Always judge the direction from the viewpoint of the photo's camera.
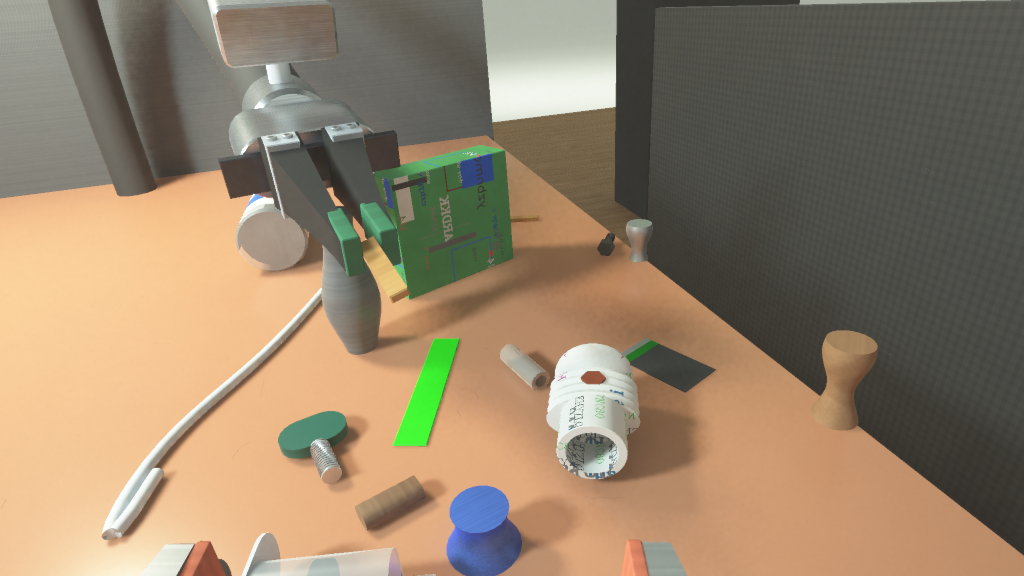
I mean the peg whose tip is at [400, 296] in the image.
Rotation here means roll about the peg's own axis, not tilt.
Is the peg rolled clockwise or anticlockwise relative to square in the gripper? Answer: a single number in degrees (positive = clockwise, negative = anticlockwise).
-15

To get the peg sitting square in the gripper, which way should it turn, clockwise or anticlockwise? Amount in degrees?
Clockwise, 15°
